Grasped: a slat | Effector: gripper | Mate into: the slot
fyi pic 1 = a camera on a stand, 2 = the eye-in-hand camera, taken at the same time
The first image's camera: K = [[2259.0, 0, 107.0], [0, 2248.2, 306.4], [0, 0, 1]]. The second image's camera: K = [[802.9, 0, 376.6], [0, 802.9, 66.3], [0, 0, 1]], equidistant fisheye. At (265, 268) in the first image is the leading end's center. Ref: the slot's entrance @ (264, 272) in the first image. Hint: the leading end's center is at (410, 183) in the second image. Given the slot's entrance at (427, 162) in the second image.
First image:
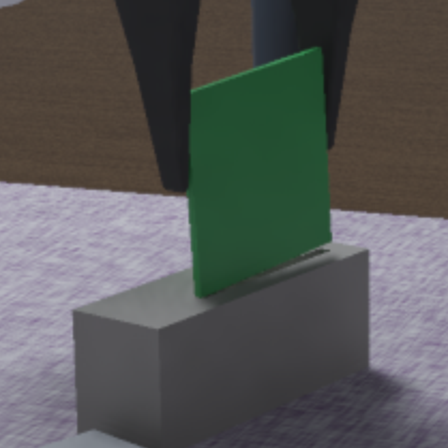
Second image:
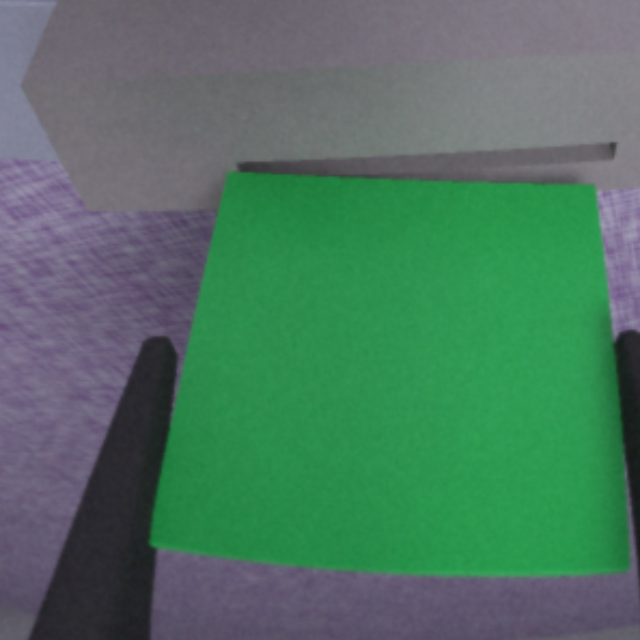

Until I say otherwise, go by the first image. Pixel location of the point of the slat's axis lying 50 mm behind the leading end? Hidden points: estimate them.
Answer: (253, 88)
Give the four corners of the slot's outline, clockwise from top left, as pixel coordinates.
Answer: (193, 295), (320, 248), (331, 250), (205, 297)
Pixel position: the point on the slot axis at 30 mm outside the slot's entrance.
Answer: (262, 164)
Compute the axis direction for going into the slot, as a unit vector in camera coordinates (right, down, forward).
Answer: [0.04, 0.96, 0.29]
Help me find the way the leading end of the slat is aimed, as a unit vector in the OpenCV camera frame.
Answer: [0.08, 0.94, 0.34]
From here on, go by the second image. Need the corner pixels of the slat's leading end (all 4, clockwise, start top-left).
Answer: (228, 170), (594, 183), (592, 193), (230, 180)
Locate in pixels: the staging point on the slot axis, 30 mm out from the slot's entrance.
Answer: (436, 352)
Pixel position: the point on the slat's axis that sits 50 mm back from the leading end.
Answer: (389, 530)
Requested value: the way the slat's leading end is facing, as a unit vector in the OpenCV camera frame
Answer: [0.07, -0.69, 0.72]
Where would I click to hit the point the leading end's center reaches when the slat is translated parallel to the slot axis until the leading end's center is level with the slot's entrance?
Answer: (410, 173)
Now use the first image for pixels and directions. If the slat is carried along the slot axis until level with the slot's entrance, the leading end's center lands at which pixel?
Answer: (265, 275)
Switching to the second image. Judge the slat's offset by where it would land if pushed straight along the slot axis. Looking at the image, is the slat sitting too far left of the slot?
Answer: Yes
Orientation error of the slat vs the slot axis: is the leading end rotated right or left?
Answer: right
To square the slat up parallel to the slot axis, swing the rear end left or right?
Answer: right
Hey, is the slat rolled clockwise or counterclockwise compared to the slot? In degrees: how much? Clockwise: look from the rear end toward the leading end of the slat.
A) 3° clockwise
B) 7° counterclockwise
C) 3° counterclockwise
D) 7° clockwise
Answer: A
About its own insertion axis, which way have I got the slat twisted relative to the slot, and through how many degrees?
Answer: Clockwise, through 3 degrees.
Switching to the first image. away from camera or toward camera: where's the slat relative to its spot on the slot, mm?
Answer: toward camera, 3.3 mm
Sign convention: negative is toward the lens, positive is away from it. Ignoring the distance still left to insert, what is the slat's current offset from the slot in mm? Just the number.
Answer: -3.3
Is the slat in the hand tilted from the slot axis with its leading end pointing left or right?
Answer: right
